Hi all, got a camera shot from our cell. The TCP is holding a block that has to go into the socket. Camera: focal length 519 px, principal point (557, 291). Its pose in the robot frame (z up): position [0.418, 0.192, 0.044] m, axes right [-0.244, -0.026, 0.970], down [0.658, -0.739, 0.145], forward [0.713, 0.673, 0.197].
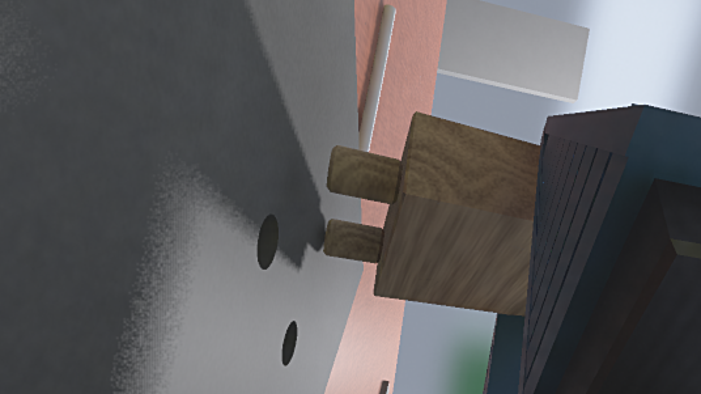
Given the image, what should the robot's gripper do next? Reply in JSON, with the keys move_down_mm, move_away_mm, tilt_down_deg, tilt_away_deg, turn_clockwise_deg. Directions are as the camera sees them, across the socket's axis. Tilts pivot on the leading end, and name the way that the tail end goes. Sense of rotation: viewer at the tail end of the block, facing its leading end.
{"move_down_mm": 16.0, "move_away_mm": -8.5, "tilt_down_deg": -1, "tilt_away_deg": -11, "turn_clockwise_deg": 20}
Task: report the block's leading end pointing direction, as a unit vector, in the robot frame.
[-0.14, -0.12, -0.98]
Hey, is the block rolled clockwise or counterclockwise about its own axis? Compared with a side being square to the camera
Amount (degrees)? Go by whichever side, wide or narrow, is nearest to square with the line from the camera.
29 degrees clockwise
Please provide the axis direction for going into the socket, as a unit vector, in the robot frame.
[0.00, 0.00, -1.00]
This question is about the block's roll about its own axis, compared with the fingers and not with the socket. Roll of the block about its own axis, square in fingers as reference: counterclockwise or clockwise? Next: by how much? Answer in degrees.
20 degrees counterclockwise
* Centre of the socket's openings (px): (280, 298)
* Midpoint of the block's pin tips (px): (327, 206)
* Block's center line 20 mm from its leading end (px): (443, 228)
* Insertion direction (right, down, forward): [-0.97, -0.15, -0.20]
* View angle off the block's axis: 87 degrees
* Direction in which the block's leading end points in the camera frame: [-0.91, -0.15, -0.38]
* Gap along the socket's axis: 2.8 mm
